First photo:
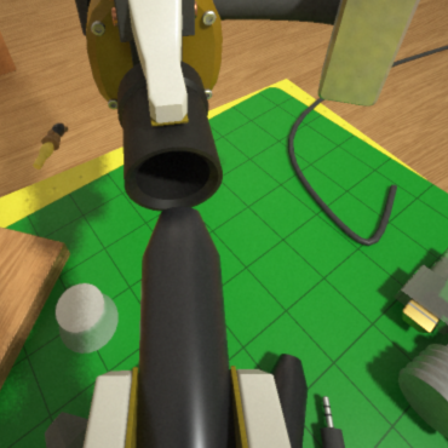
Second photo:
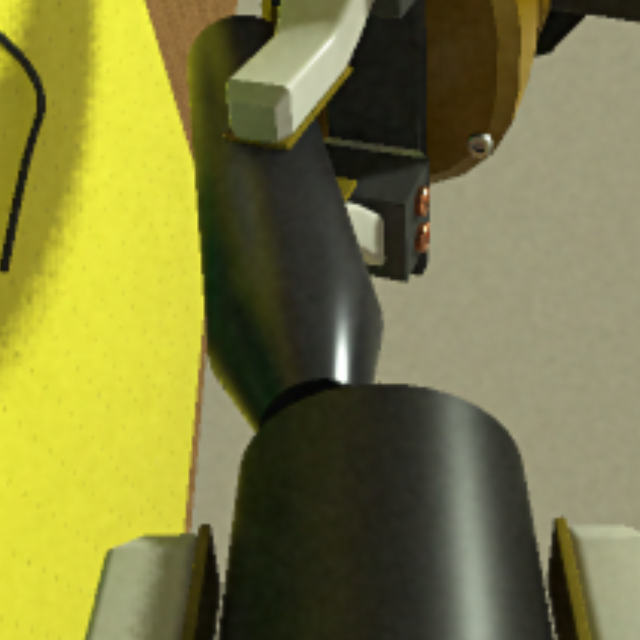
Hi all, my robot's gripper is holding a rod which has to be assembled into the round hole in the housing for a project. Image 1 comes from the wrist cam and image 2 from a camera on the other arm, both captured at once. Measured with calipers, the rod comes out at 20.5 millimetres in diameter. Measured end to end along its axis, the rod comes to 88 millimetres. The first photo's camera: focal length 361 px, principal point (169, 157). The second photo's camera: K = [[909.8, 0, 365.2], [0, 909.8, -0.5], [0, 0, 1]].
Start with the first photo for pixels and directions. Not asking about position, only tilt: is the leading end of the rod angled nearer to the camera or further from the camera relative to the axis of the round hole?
Nearer
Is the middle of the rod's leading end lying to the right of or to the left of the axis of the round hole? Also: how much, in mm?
0.3 mm right
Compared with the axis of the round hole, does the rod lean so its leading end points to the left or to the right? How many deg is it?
7° right
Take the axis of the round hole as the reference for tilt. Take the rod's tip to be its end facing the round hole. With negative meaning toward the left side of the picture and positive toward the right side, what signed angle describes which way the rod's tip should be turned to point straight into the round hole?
-7°
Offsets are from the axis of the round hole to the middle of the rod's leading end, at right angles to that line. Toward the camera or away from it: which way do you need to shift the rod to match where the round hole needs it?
Toward
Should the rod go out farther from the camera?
No
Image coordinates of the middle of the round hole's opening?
(173, 182)
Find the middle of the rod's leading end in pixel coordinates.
(179, 214)
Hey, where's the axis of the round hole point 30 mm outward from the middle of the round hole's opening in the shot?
(189, 286)
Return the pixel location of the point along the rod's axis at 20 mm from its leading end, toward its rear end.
(181, 289)
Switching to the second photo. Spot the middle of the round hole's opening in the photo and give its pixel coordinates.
(381, 481)
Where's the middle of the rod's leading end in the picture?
(314, 422)
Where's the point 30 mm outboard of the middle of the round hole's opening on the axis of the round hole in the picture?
(376, 260)
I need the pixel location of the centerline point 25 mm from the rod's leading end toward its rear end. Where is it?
(283, 270)
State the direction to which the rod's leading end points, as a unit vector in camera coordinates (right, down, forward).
[0.21, 0.35, -0.91]
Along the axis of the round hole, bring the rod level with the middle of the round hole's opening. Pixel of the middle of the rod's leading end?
(311, 478)
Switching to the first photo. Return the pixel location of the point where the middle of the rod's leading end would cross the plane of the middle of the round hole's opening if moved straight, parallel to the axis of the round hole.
(177, 197)
